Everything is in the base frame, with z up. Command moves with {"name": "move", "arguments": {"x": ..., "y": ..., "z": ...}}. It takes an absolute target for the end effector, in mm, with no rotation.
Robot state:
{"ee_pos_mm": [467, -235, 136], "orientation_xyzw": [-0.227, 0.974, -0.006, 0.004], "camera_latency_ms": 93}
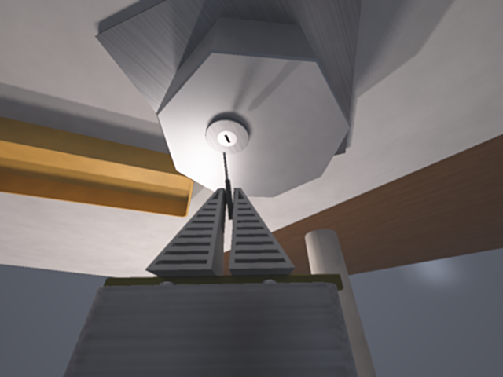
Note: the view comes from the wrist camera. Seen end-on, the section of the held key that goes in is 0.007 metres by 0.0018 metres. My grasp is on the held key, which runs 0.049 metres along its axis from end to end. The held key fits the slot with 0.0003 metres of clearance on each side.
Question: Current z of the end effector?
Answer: 136
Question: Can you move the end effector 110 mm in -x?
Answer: {"name": "move", "arguments": {"x": 357, "y": -235, "z": 136}}
